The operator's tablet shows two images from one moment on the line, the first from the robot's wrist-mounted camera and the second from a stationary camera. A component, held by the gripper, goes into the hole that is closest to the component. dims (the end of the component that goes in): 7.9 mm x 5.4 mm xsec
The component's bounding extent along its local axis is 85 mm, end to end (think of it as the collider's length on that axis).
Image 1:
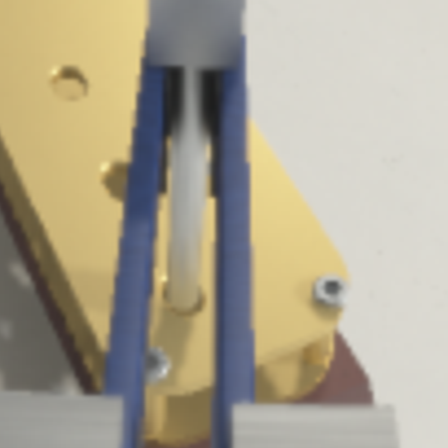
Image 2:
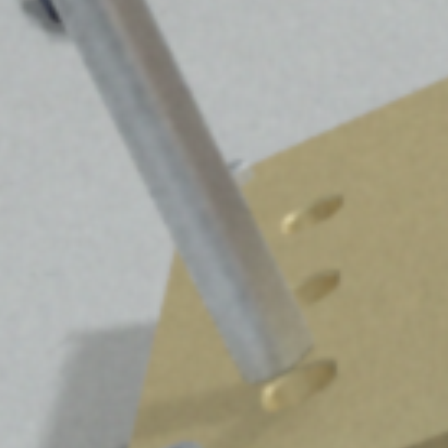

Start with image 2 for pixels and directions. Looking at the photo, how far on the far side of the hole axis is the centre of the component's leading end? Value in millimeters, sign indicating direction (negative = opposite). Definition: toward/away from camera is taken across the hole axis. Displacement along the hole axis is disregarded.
-0.9

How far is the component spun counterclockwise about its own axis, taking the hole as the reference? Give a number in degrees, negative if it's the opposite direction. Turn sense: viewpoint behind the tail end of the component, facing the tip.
-27
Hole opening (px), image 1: (182, 293)
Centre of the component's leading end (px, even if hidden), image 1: (183, 290)
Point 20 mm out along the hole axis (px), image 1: (185, 225)
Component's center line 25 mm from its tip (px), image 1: (187, 201)
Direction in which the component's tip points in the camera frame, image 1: [-0.04, 0.64, 0.76]
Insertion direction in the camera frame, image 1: [-0.04, 0.64, 0.76]
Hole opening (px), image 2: (299, 384)
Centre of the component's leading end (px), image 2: (281, 364)
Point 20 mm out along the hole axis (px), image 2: (197, 180)
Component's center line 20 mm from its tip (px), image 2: (178, 158)
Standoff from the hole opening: 2.5 mm
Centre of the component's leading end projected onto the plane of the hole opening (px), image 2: (294, 390)
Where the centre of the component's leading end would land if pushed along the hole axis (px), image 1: (182, 298)
